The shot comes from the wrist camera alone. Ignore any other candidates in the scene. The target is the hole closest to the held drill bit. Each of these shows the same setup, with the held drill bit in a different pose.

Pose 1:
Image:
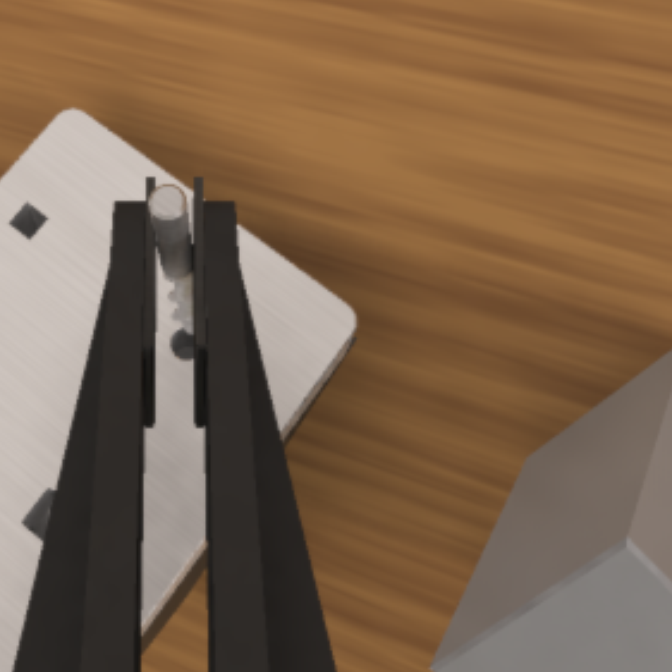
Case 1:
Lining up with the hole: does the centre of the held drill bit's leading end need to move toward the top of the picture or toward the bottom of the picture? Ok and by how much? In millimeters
down, 1.5 mm

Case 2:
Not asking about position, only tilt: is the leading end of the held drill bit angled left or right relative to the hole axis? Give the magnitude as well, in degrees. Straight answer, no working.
right, 1.4 degrees

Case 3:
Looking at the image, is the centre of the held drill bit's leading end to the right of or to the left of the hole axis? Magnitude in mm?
0.0 mm
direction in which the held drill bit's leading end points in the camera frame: [0.05, 0.42, 0.90]

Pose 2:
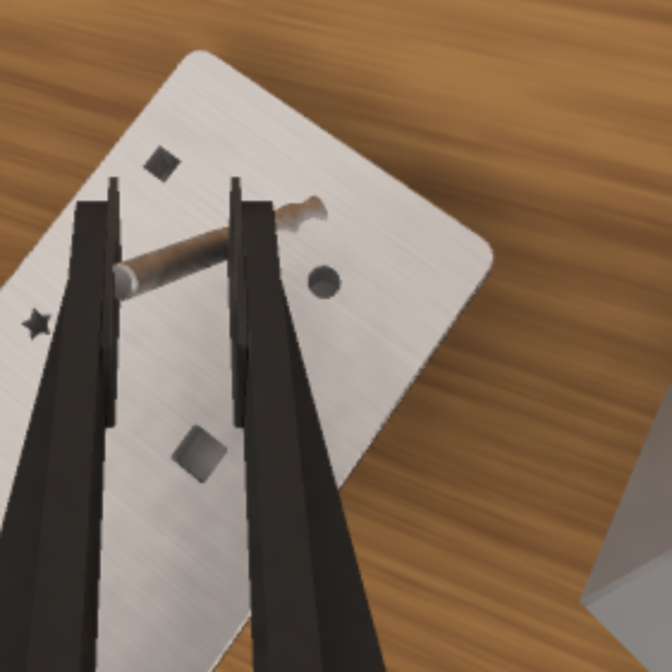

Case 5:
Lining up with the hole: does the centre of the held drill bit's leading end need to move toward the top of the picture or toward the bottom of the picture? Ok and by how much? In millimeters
down, 8.2 mm

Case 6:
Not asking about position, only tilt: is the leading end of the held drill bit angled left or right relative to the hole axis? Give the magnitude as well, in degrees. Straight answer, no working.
right, 24.7 degrees

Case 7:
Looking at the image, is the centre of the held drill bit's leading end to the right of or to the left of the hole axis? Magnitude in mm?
left, 0.3 mm
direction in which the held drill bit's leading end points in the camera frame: [0.51, -0.06, 0.86]

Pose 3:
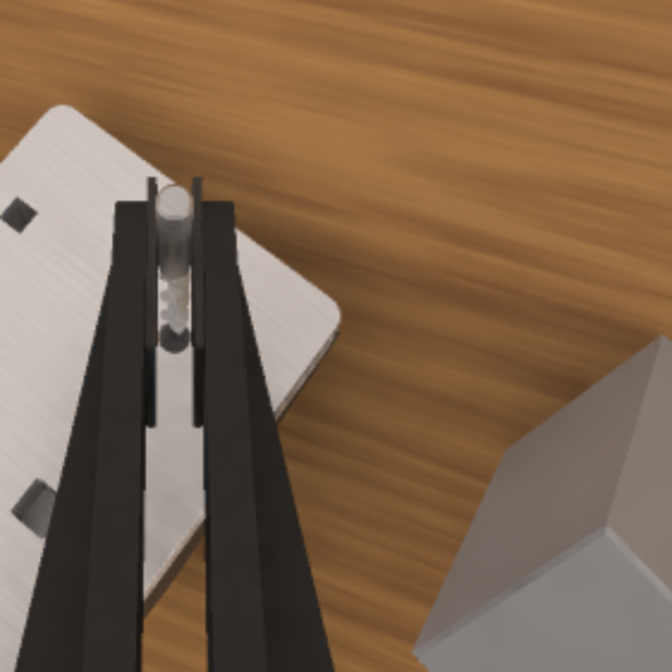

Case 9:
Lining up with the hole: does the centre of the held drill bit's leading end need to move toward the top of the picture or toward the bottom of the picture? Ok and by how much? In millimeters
0.0 mm

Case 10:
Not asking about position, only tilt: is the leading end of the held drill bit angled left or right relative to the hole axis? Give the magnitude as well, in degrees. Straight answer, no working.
0.0 degrees

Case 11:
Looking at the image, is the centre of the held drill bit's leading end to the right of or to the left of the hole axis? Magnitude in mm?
0.0 mm
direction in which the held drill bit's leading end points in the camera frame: [0.00, 0.42, 0.91]

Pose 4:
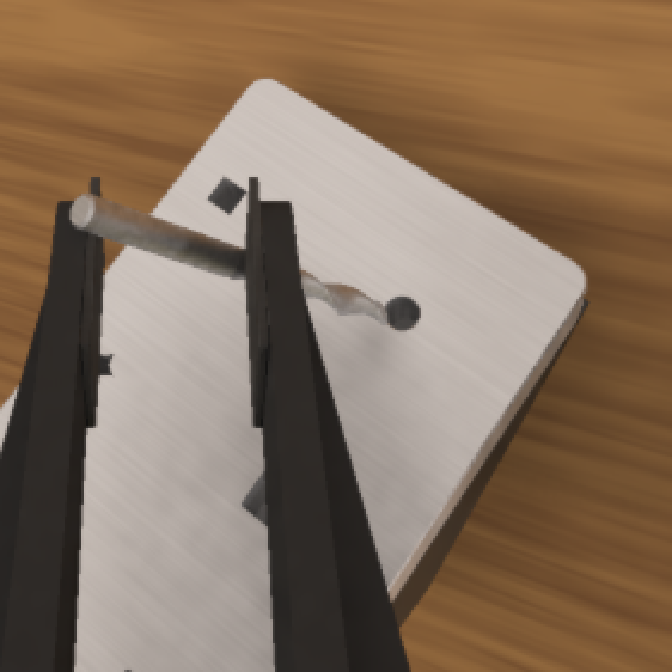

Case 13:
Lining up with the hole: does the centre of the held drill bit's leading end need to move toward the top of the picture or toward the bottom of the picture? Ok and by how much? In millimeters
up, 1.5 mm

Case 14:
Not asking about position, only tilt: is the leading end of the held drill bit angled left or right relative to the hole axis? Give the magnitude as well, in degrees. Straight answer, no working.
right, 34.7 degrees

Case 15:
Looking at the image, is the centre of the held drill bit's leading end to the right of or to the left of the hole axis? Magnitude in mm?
left, 2.6 mm
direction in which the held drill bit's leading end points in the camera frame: [0.73, 0.33, 0.60]
